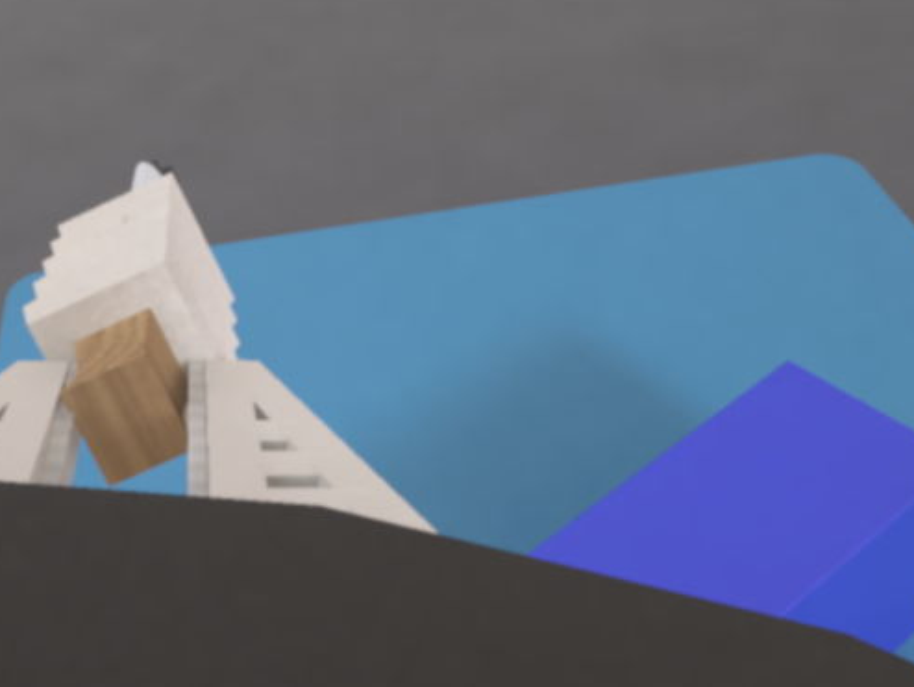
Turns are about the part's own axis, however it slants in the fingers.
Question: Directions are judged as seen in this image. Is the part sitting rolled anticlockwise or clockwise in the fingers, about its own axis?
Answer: anticlockwise
